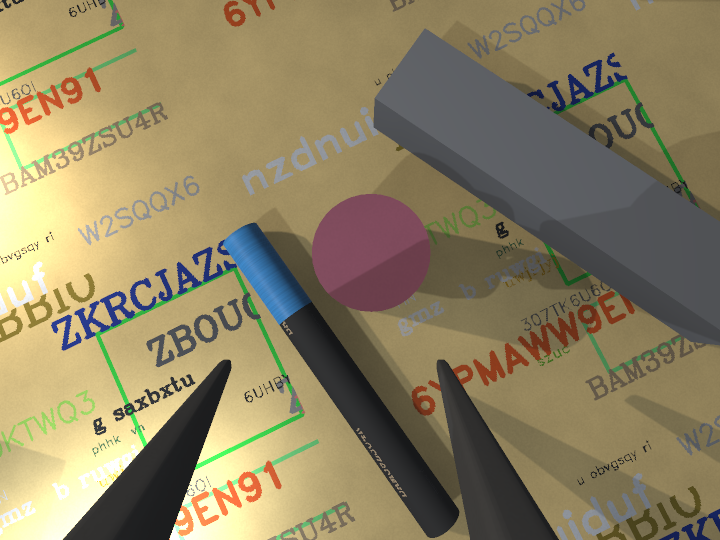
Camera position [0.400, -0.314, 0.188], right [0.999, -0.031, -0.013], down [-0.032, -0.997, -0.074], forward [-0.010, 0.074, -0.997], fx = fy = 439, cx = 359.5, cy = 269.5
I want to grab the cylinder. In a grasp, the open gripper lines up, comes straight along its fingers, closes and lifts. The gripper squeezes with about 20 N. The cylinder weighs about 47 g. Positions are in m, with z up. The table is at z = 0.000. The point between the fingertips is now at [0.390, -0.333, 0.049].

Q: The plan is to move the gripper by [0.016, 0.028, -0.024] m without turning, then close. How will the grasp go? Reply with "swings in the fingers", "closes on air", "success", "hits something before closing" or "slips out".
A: success
